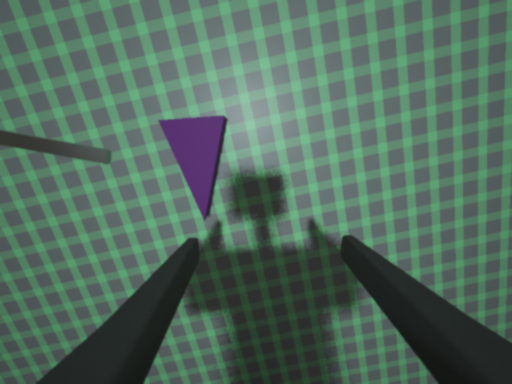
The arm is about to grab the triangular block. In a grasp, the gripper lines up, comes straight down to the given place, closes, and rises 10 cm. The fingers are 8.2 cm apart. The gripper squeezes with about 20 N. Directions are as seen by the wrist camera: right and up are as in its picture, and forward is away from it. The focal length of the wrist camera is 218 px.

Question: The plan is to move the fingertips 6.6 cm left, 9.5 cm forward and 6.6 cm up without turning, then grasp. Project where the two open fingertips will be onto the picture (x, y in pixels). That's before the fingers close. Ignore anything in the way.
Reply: (158, 158) and (239, 158)

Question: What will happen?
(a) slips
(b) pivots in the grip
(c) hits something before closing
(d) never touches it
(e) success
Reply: e

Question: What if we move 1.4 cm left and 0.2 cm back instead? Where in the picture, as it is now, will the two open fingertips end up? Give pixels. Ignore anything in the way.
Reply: (174, 249) and (318, 246)

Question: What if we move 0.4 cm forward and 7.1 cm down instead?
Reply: (200, 367) and (338, 363)

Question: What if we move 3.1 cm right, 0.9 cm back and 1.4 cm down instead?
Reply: (252, 279) and (404, 276)

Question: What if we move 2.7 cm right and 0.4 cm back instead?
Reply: (245, 250) and (391, 247)

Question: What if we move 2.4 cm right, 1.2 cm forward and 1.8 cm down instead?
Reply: (242, 271) and (371, 269)

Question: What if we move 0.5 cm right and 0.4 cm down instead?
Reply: (207, 254) and (349, 252)

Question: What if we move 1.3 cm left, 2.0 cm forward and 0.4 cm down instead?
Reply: (186, 246) and (309, 244)
